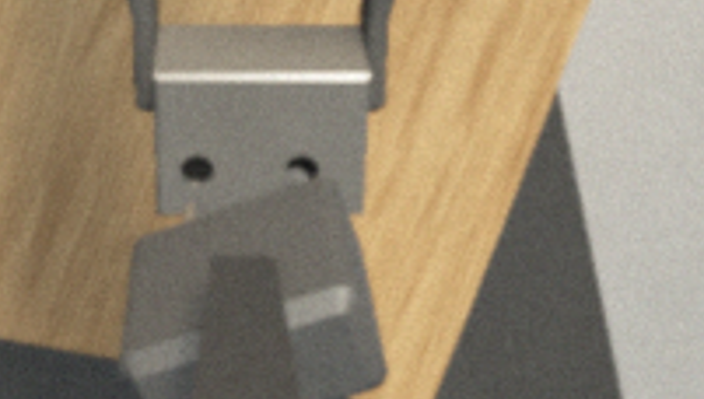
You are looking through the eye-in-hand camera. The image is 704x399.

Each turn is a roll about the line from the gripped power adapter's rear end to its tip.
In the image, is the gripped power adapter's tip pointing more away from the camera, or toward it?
Away
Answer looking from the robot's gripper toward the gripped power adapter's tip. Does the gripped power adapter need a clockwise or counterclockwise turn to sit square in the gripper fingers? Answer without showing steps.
Clockwise
